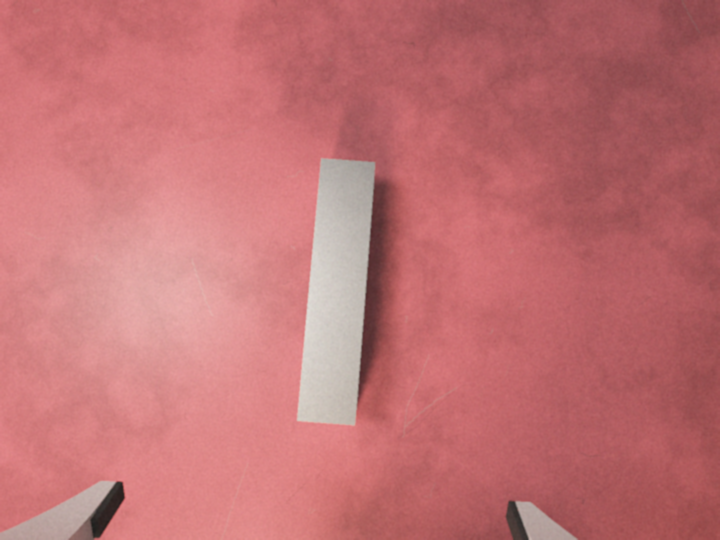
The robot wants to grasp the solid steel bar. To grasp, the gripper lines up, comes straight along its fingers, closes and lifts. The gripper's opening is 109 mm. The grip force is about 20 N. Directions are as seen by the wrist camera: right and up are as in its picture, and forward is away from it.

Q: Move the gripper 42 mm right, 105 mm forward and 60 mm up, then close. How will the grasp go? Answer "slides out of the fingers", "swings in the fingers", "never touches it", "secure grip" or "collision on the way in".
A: secure grip

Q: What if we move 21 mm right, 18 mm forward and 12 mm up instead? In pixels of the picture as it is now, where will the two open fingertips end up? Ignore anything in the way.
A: (216, 425) and (554, 442)

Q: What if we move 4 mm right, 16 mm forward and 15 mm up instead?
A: (164, 419) and (504, 436)
